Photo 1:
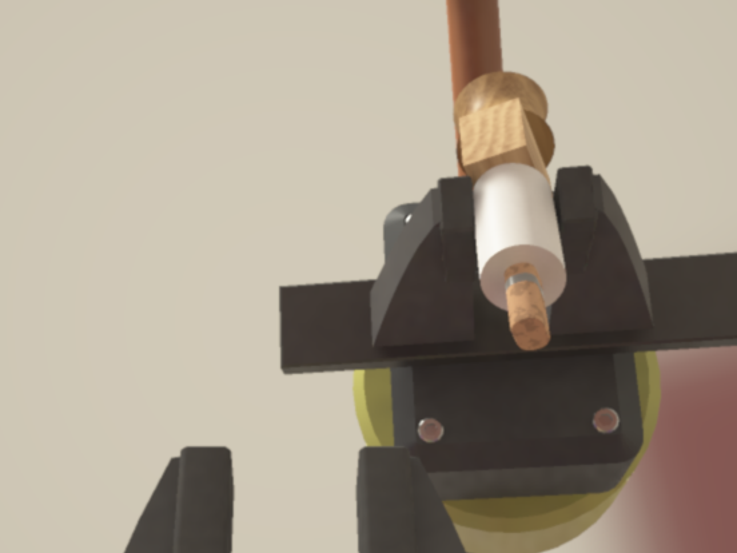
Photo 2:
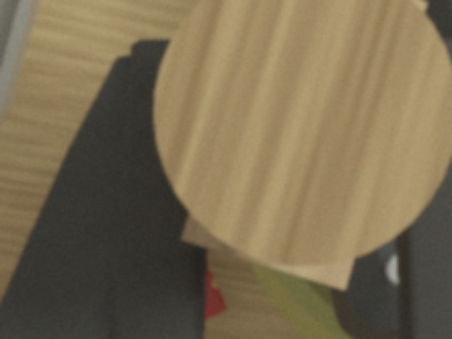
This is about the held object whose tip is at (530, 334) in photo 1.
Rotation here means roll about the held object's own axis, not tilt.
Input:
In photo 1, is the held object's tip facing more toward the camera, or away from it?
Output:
Toward
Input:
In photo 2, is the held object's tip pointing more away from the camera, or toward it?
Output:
Away
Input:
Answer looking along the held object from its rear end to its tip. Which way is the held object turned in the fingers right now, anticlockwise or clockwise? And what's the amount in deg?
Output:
Clockwise, 17°
